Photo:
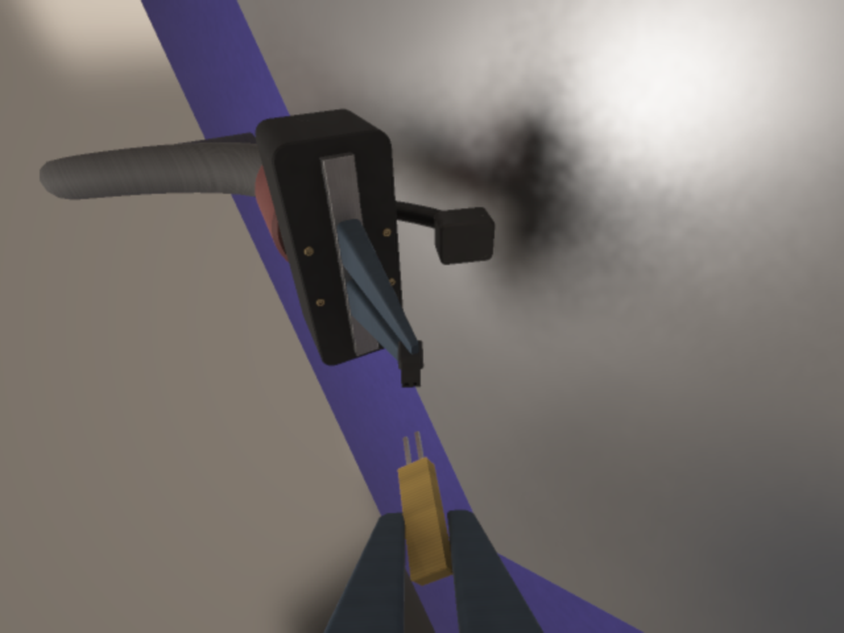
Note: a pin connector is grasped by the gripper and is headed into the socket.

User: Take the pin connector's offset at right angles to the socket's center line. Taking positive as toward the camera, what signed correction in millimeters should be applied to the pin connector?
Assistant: -32.9 mm
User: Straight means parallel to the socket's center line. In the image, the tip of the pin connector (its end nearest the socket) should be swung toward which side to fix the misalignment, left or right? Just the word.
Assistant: right
